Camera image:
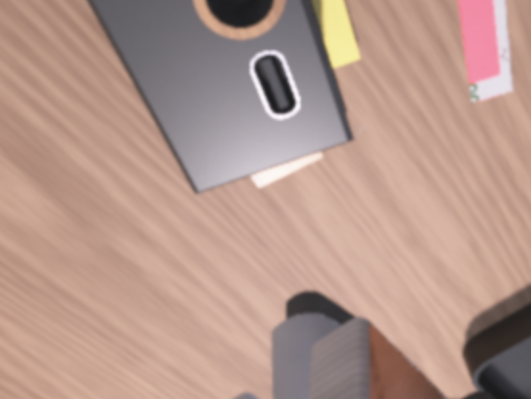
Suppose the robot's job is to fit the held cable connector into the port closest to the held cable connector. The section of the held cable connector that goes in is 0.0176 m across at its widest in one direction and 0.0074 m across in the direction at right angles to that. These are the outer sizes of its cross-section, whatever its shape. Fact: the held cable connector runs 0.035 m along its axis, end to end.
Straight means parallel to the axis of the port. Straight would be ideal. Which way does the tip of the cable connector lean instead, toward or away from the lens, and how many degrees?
Toward the lens, 6°

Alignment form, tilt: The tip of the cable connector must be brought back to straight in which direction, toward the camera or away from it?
The tip must be brought back 6° away from the camera.

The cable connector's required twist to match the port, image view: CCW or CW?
CW

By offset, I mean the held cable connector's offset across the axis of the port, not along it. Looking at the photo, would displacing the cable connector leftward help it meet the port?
Yes

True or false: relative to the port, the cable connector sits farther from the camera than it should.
False

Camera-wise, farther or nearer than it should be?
Nearer

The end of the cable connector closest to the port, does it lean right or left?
It leans right.

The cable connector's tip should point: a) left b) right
a

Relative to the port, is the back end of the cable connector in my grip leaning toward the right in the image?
No
